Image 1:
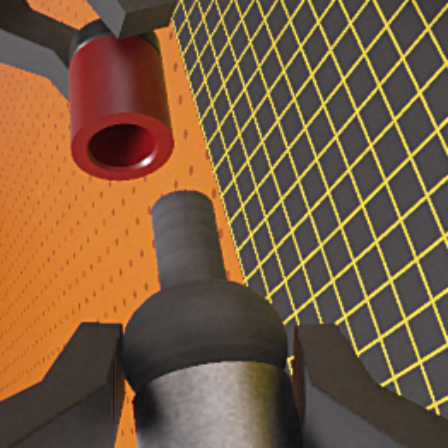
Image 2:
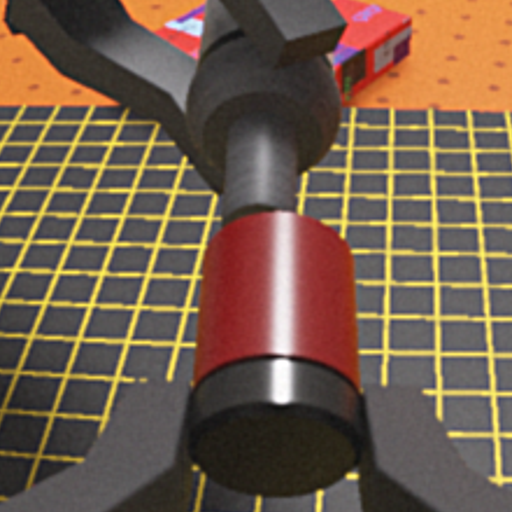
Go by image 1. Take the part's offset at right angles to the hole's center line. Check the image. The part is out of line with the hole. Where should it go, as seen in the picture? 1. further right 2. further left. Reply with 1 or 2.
2
